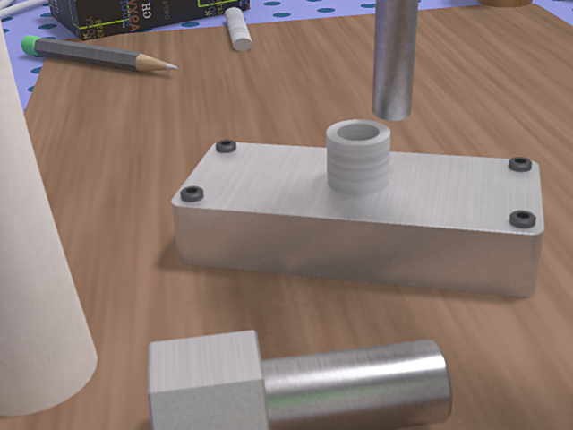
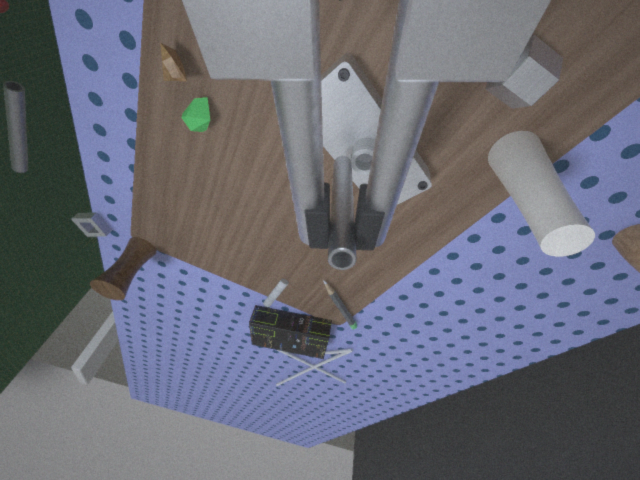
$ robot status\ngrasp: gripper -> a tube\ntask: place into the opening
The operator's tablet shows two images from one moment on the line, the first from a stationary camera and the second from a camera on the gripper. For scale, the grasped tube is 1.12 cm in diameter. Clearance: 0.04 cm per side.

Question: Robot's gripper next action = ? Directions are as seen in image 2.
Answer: Tilt the tube's tail end 5 degrees left and 8 degrees to the far side, pivoting on its tip. Shift the tube 14 mm right and 2 mm to the near side. Then guide it straight in.
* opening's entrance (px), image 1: (358, 132)
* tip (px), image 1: (391, 110)
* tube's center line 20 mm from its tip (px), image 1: (394, 47)
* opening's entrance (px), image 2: (364, 162)
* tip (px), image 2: (342, 164)
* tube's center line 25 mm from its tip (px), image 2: (342, 182)
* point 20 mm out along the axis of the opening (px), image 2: (363, 179)
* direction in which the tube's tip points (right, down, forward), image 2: [0.06, -0.60, 0.79]
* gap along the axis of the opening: 2 mm
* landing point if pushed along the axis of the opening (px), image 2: (342, 162)
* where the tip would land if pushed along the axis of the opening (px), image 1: (391, 118)

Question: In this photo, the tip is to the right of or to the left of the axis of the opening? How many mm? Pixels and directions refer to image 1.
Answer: right, 9 mm

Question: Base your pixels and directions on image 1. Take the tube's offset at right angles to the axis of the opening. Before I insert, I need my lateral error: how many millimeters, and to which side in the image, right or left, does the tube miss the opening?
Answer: 9 mm, right
